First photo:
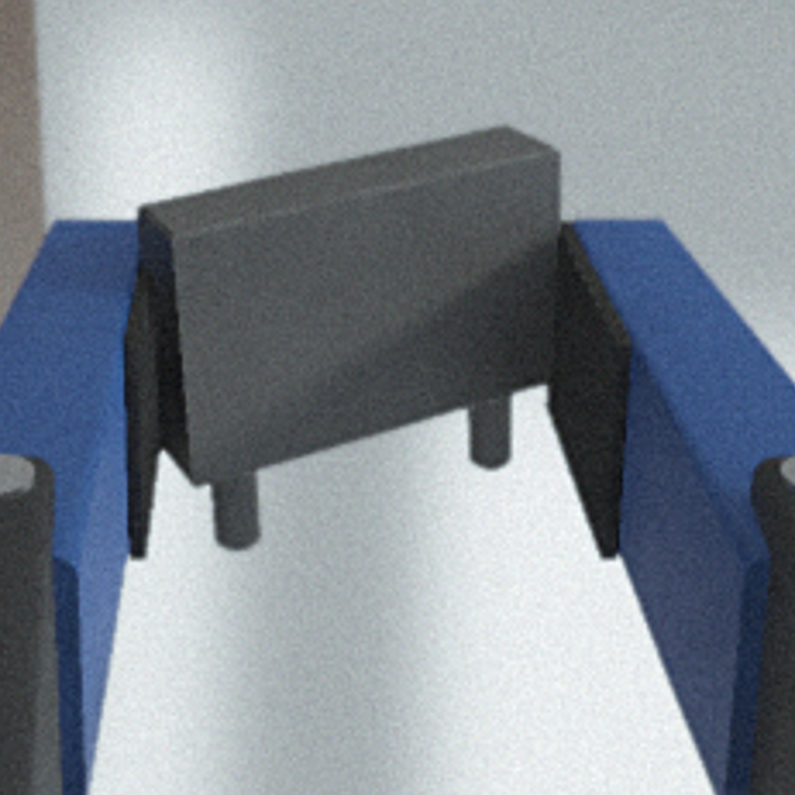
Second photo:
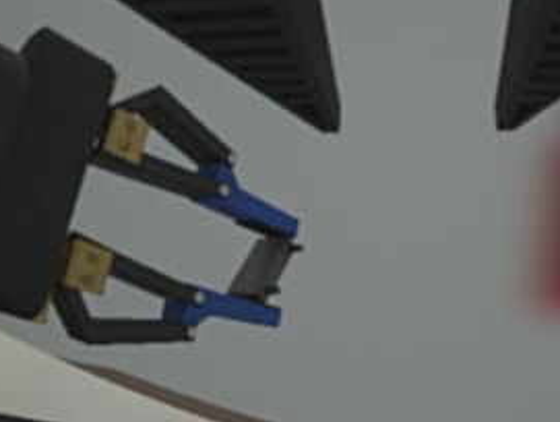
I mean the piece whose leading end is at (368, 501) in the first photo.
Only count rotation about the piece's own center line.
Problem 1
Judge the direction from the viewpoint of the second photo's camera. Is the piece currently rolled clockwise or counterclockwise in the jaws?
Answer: Clockwise
